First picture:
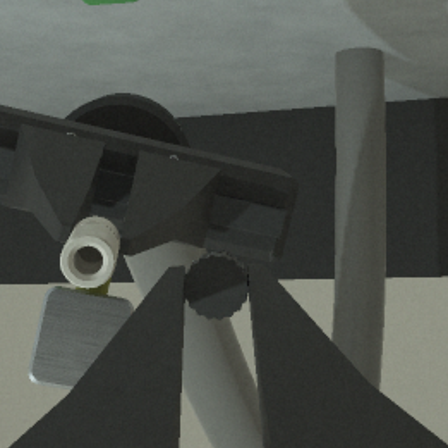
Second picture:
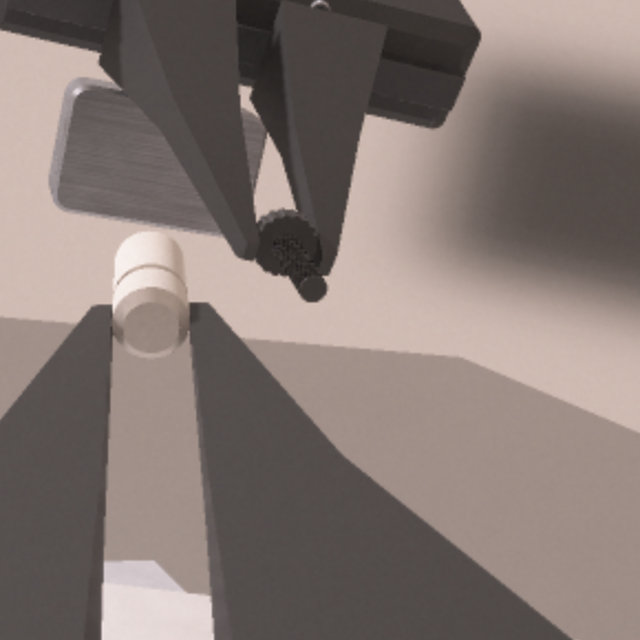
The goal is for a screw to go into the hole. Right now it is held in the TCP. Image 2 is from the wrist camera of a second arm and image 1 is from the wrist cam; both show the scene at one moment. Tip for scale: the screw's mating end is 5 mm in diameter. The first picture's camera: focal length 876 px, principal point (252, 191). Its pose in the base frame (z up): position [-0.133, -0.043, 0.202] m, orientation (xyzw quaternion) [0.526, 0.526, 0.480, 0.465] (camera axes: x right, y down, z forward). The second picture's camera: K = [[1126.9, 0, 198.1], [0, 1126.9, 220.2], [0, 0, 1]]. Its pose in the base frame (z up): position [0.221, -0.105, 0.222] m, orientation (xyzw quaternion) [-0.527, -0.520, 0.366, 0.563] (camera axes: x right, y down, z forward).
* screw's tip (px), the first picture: (222, 262)
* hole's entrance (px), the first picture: (87, 261)
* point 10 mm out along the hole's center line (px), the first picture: (84, 272)
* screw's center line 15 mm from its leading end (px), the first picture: (218, 278)
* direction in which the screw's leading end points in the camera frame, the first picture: [0.02, -0.13, 0.99]
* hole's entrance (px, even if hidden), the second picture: (149, 262)
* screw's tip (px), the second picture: (313, 289)
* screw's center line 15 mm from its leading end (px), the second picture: (290, 253)
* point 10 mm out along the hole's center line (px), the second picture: (149, 240)
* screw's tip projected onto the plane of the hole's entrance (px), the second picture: (314, 291)
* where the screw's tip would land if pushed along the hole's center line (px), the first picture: (222, 261)

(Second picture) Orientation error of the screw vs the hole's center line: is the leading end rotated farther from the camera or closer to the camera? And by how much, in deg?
2.8° farther

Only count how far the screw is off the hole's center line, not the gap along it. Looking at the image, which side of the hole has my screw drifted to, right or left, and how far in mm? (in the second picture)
Right, 25.2 mm

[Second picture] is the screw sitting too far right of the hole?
yes

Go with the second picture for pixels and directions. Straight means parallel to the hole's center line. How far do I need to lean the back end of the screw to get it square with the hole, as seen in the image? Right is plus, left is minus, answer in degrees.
7.0°

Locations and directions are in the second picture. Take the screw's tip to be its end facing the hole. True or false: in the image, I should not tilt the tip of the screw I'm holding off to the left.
False

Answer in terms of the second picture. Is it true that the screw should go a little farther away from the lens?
No

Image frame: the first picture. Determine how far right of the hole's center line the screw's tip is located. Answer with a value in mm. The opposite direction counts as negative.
27.3
